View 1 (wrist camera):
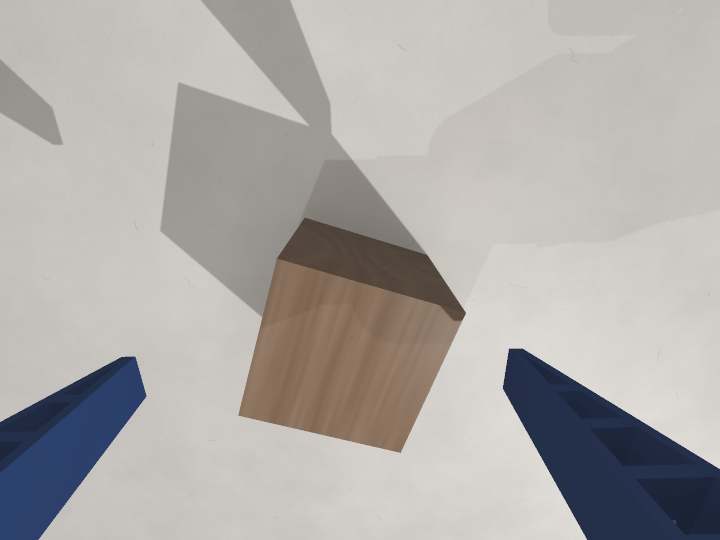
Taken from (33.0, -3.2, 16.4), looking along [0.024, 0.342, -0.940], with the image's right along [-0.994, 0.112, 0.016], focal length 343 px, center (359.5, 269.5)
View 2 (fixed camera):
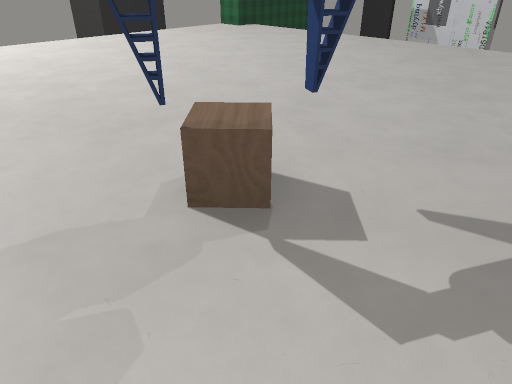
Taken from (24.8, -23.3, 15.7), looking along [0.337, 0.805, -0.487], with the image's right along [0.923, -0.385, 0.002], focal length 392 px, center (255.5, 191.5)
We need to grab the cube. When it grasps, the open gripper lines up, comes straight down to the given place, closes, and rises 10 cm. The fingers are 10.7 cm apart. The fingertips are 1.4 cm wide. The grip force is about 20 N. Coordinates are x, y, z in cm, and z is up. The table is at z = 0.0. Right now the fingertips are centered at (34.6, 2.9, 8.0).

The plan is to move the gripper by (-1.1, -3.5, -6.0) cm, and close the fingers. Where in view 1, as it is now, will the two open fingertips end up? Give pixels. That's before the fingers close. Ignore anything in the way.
(222, 214) and (476, 210)

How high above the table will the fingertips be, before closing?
2.0 cm

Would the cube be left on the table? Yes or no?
Yes
